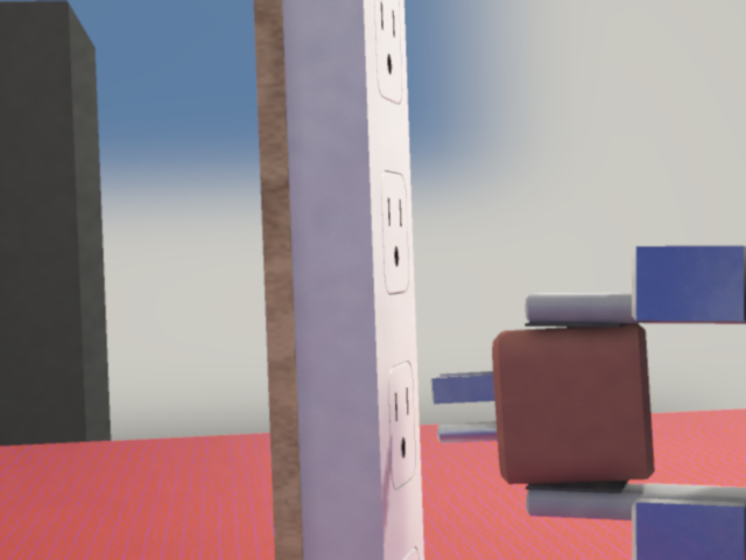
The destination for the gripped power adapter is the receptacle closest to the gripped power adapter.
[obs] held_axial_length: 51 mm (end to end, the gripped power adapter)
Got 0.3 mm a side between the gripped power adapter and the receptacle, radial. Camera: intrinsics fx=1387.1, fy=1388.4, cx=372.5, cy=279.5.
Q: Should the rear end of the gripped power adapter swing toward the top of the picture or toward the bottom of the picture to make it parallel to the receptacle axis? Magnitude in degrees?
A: down, 2°

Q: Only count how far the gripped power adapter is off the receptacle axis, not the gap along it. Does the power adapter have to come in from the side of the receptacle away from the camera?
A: No

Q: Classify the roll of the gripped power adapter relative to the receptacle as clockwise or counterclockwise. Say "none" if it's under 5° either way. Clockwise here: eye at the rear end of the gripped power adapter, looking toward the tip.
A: none

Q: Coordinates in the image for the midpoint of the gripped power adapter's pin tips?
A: (437, 409)

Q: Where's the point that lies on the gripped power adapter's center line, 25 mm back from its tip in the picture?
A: (539, 404)

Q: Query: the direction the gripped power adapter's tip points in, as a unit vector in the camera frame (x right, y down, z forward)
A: [-0.98, 0.06, 0.19]

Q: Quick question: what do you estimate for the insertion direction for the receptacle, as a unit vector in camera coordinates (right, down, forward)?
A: [-0.97, 0.03, 0.24]

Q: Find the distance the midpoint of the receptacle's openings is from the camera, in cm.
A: 34.9 cm

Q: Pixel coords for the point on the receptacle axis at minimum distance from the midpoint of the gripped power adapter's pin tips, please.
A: (442, 424)
